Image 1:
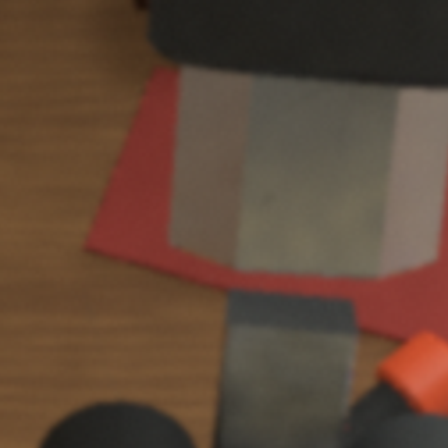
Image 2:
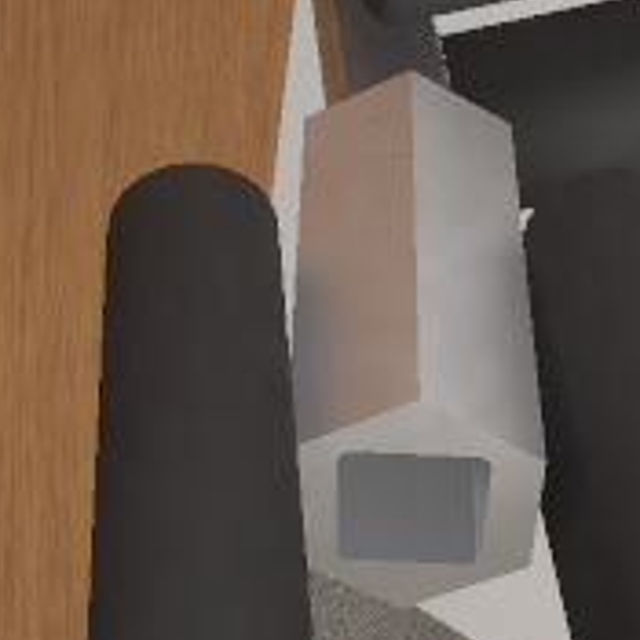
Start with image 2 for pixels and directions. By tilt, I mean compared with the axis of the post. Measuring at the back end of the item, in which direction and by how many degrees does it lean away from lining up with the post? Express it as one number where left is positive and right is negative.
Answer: +5°
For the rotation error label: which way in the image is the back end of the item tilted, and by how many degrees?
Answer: Left, 5°
